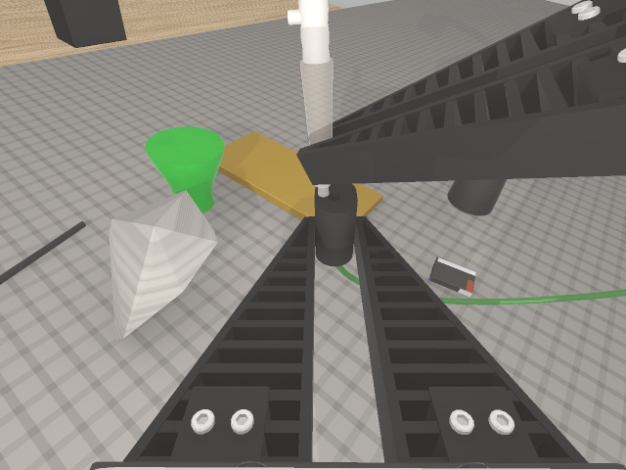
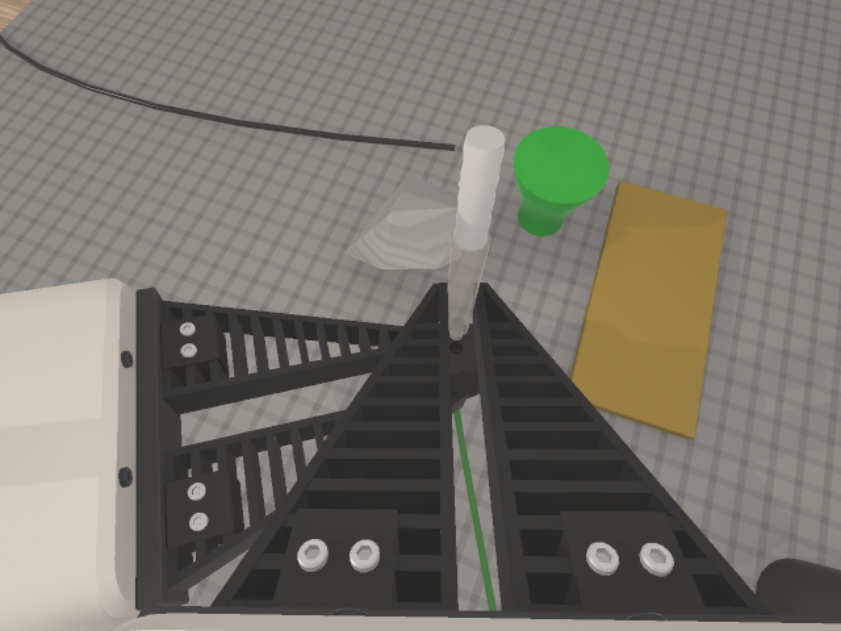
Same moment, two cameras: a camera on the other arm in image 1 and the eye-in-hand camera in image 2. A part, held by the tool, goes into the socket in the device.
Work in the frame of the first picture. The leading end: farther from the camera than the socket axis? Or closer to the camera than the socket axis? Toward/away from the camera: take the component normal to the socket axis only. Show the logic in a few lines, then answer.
The first picture: leading end at [323, 194], socket at [334, 197]
The second picture: leading end at [456, 335], socket at [456, 347]
Let g be the gap along the axis, d the offset away from the first picture's camera, and s the offset to the right in the first picture
s ≈ -4.3 mm
In the first picture it looks 0.9 mm out along the axis: 0.8 g + 0.6 d + 0.01 s = 0.9
In the second picture it looks -0.3 mm across the axis (right is positive): 0.94 d + 0.34 s = -0.3
Solving: g = 0.3 mm, d = 1.2 mm
Final answer: Farther
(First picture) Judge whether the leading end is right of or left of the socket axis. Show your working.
Leading end at [323, 194], socket at [334, 197]
Gap along the axis ≈ 0.3 mm
Pushed straight in, it lands at [323, 194]
Its miss has a component of 11.1 px left
Scale that way ≈ 2.61 px/mm
Offset = 11.1 / 2.61 = 4.3 mm
Final answer: Left
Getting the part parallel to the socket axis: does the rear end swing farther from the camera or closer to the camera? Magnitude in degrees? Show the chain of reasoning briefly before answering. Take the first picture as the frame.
If it were straight, the part would be seen about 54° from end-on
It's seen about 57° from end-on
Its rear end leans 57 - 54 = 3° farther from the camera, so its leading end points closer to the camera
Final answer: Closer, 3°
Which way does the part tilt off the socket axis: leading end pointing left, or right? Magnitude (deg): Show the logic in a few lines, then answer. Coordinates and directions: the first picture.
Leading end at [323, 194]
50 mm back along its center line: [315, 50]
If it were straight, that would be at [324, 53]
The difference has a component of 9.4 px left
At about 3.43 px/mm, that's 9.4 / 3.43 = 2.7 mm
Its rear end leans asin(2.7 / 50) = 3° that way, so its leading end points right
Final answer: Right, 3°
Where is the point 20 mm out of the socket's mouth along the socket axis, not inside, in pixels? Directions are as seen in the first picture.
[336, 150]
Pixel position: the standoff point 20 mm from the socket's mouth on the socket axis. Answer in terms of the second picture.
[458, 318]
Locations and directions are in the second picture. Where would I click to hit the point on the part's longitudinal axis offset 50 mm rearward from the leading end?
[471, 230]
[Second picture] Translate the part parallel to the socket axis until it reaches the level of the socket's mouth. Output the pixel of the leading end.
[456, 335]
